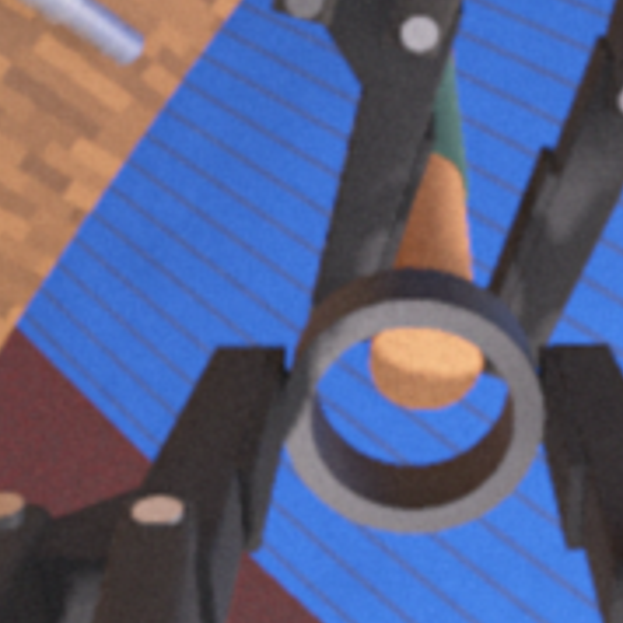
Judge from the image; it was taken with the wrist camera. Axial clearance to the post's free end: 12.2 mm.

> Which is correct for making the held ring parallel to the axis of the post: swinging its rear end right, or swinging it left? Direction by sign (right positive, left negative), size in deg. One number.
0

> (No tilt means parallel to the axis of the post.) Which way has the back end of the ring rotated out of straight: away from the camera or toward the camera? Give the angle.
Toward the camera, 6°

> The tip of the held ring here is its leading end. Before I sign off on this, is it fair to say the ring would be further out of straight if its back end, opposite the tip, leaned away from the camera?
No

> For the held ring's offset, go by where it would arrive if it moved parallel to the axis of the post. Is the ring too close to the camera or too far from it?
Too close

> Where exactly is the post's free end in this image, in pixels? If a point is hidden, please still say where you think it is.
(425, 363)

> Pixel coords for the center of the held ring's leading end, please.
(412, 380)

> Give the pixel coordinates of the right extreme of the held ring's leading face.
(533, 378)

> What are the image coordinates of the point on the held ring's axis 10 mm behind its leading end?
(412, 415)

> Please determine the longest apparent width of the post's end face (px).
111 px

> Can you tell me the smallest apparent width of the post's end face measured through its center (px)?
95 px

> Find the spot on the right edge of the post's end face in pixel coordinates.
(480, 362)

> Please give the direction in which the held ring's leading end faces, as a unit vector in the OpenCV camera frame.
[0.00, -0.35, 0.94]

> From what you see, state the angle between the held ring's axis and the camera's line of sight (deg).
25 deg

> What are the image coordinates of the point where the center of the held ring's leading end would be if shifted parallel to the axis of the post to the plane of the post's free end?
(412, 335)

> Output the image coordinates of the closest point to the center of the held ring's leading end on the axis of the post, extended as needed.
(426, 410)

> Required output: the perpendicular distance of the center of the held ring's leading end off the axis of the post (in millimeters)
4.9 mm
